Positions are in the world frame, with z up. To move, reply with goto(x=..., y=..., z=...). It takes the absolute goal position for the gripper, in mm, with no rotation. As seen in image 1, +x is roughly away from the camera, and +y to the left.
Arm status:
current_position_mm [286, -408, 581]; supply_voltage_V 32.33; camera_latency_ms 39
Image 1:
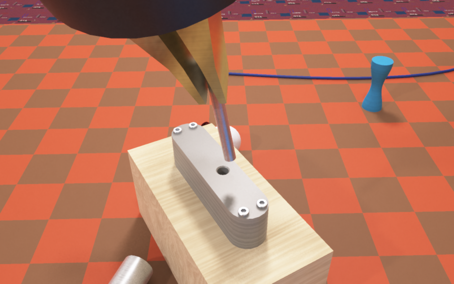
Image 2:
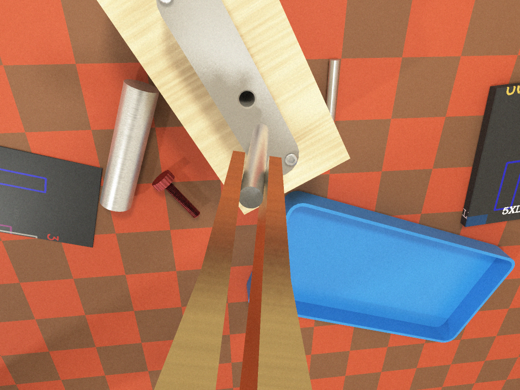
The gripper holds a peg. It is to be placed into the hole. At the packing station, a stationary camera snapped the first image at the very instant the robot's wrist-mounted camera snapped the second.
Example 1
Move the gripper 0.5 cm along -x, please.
goto(x=281, y=-408, z=581)
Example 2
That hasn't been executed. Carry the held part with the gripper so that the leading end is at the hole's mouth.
goto(x=294, y=-405, z=566)
